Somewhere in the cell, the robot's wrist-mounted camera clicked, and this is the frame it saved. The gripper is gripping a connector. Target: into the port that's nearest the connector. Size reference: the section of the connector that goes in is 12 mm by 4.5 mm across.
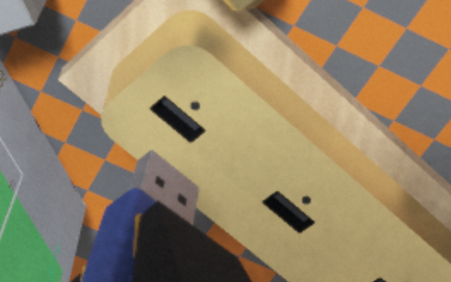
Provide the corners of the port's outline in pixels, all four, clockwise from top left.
(148, 108), (164, 95), (206, 130), (190, 143)
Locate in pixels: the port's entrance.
(177, 119)
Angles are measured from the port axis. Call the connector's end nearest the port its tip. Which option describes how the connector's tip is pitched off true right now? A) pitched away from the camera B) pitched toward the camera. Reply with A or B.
B
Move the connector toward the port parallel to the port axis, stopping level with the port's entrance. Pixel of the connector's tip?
(174, 110)
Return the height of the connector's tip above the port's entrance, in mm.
19.6 mm
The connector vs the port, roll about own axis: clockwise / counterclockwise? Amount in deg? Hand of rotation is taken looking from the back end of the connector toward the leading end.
counterclockwise, 2°
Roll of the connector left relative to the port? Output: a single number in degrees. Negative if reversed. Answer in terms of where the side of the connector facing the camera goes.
2
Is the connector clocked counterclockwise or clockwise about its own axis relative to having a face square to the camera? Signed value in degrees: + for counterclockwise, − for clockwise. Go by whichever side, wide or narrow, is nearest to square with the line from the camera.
-31
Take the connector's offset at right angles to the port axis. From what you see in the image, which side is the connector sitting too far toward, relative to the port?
The left
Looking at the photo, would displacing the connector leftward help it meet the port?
No
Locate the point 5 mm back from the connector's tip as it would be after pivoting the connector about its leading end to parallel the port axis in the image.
(167, 192)
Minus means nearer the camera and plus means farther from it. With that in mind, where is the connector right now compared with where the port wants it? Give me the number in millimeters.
-2.1 mm
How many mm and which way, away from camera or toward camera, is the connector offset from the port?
2.1 mm toward the camera.
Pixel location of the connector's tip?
(168, 173)
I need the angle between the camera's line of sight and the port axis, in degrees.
36°
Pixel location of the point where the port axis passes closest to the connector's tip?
(172, 183)
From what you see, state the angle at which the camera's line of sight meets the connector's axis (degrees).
46°
